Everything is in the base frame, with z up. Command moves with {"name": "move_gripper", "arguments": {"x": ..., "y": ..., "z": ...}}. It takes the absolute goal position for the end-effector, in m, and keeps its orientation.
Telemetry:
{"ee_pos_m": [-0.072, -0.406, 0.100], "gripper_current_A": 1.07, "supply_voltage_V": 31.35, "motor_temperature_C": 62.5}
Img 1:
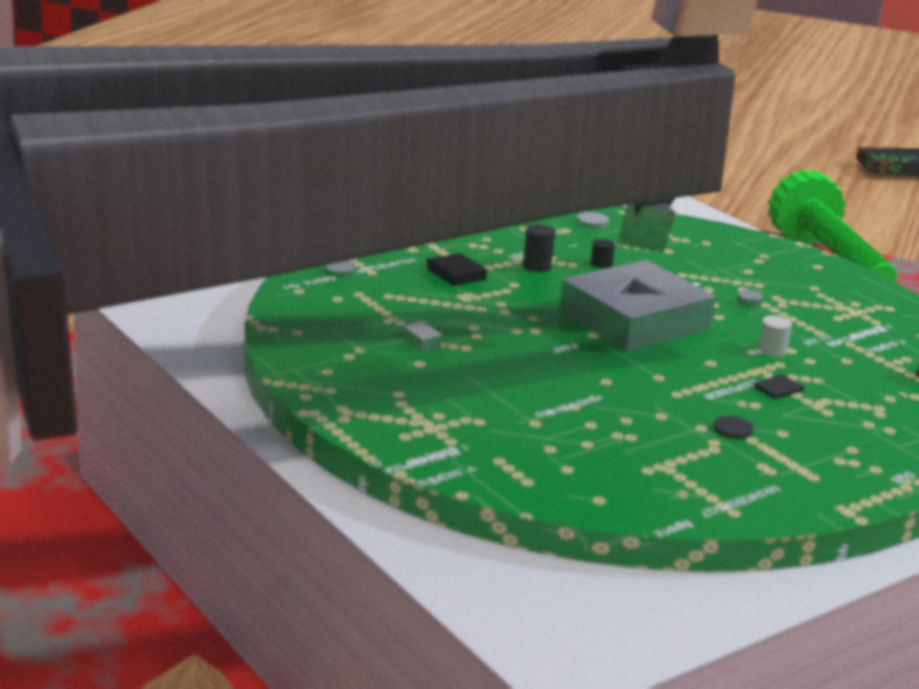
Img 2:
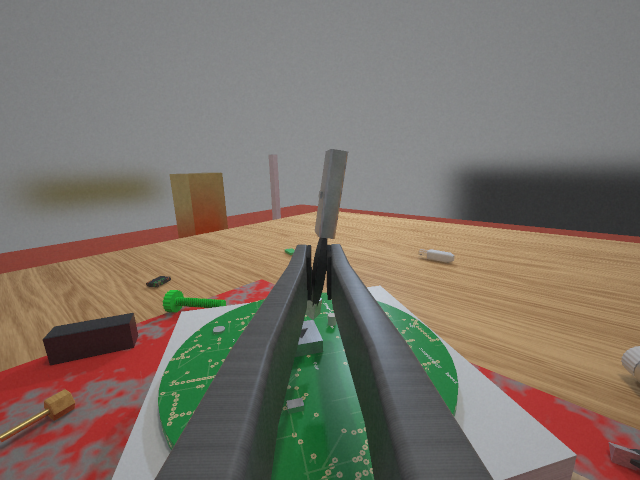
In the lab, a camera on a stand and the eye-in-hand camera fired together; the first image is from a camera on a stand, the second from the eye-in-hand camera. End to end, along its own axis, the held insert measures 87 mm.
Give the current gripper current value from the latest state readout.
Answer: 1.07 A

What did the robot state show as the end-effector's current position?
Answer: [-0.072, -0.406, 0.100]

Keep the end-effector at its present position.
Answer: {"name": "move_gripper", "arguments": {"x": -0.072, "y": -0.406, "z": 0.100}}
